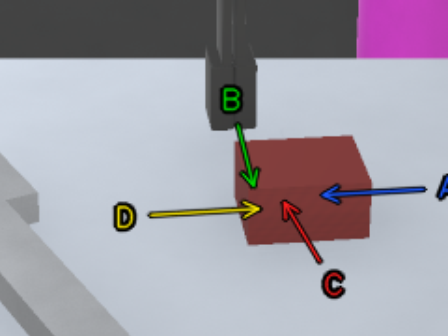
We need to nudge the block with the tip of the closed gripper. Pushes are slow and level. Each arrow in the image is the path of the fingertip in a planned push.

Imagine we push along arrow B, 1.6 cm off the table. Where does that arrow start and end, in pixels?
From [237, 124] to [253, 185]

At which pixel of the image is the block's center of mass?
[301, 189]

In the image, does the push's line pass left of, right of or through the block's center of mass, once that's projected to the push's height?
Left of it

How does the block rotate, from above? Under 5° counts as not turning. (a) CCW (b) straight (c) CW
a
